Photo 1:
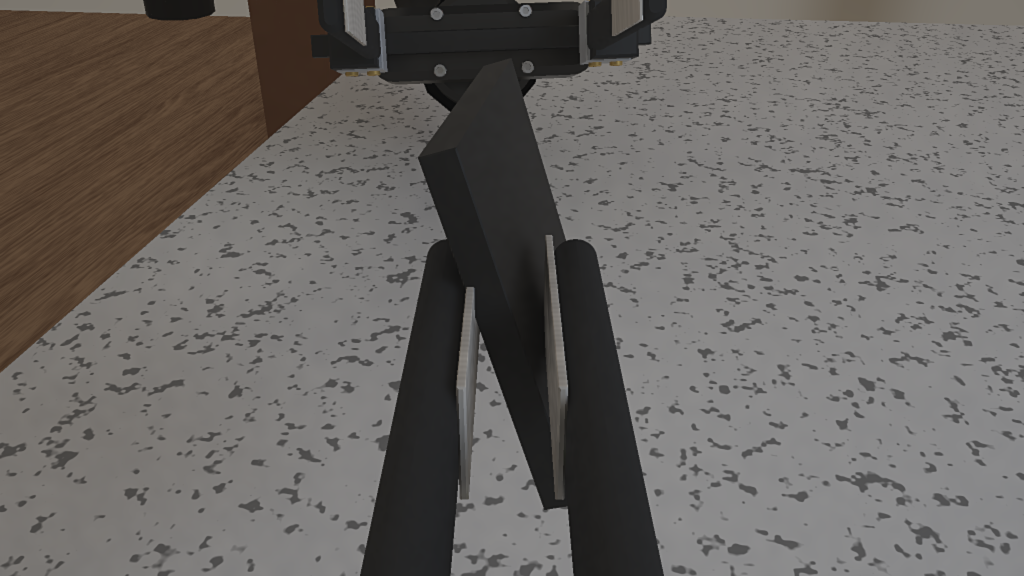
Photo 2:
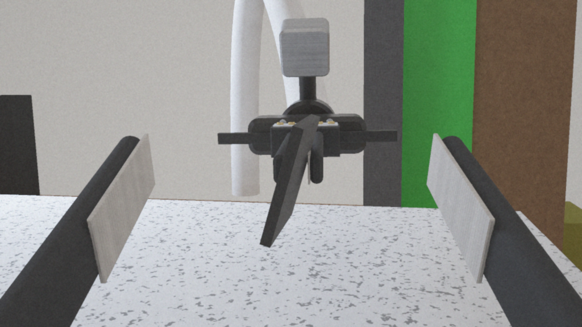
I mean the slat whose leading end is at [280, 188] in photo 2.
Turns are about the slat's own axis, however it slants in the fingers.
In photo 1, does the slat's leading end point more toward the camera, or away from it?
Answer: Away

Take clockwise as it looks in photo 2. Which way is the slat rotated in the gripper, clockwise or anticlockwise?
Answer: Clockwise
